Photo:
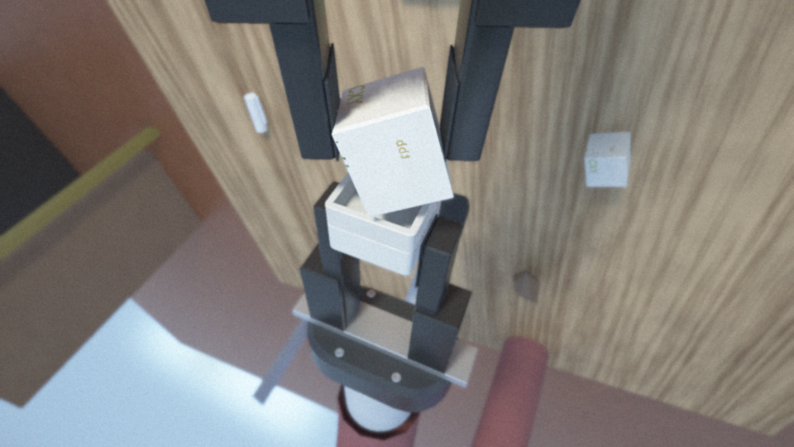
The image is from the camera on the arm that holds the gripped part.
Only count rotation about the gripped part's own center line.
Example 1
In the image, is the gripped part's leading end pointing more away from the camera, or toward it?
Away
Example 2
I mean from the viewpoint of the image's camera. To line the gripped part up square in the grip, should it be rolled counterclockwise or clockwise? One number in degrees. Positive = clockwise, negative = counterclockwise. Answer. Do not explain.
0
